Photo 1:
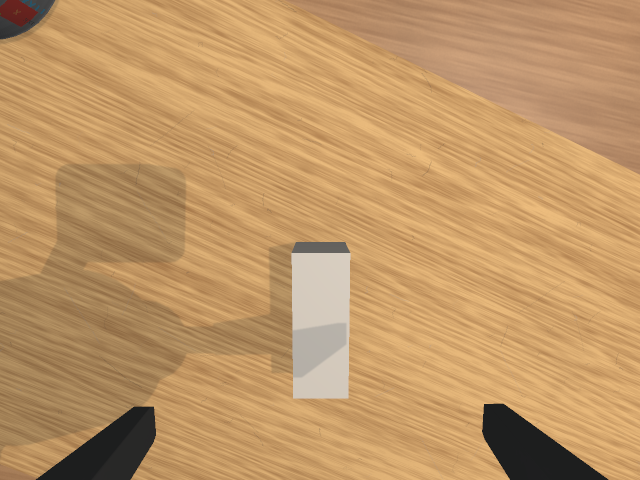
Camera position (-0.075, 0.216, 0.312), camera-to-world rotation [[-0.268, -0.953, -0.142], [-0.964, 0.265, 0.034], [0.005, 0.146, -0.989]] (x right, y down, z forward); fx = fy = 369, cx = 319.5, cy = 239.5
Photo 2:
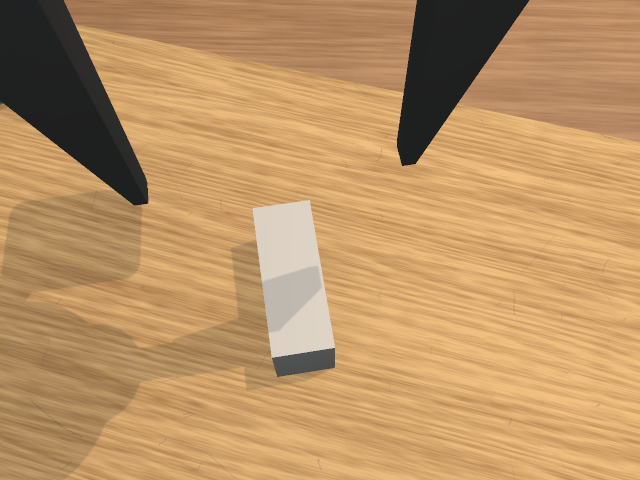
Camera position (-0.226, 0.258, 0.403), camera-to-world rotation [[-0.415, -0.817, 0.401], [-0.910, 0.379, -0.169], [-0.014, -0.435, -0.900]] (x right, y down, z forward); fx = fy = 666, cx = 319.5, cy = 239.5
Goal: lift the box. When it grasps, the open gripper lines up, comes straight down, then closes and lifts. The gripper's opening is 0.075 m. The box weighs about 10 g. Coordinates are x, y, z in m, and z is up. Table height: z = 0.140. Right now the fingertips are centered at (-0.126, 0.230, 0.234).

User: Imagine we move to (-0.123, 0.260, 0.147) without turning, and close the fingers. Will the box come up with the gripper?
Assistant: No
